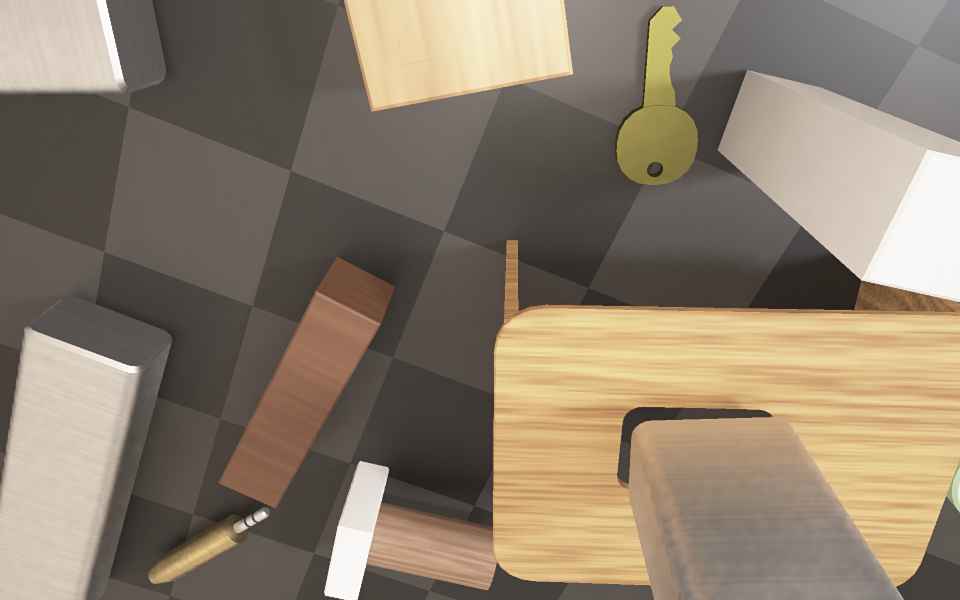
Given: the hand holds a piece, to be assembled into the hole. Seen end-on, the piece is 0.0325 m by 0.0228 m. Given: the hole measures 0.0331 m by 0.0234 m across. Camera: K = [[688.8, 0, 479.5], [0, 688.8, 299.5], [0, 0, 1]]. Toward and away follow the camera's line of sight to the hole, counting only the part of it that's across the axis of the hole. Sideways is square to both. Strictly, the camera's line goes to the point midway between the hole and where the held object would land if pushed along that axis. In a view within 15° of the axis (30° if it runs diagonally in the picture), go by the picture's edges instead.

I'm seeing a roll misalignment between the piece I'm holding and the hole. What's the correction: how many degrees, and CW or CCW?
3° CW
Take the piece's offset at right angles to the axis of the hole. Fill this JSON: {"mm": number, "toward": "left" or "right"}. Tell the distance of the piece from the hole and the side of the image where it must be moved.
{"mm": 1.9, "toward": "left"}
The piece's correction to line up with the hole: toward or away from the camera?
Away
